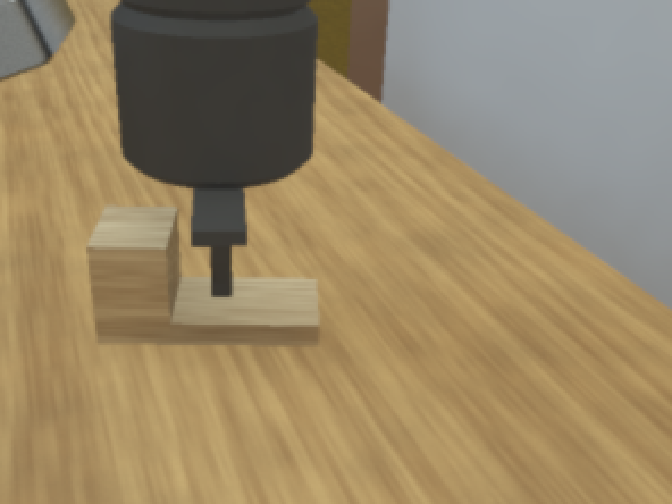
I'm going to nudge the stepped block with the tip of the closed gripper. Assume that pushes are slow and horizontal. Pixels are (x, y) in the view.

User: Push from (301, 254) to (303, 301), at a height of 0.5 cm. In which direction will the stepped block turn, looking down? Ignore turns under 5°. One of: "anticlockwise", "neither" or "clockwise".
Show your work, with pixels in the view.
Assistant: In the view, it goes mostly down.
The center of mass is at (173, 285). Projected to the push's height, it's at (174, 309).
The push's line passes right of the center of mass.
Pushing down, right of the center of mass, turns it clockwise.
Answer: clockwise
